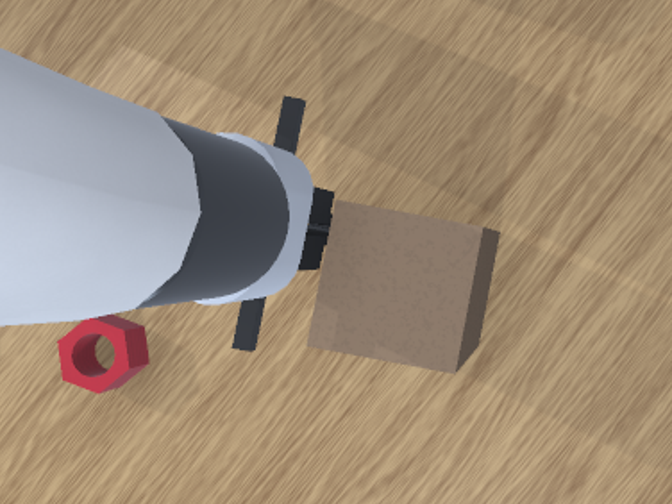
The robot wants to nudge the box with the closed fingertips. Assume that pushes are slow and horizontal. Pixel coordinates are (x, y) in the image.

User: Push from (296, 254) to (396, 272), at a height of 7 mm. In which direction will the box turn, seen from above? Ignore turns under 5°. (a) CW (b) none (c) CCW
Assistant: b
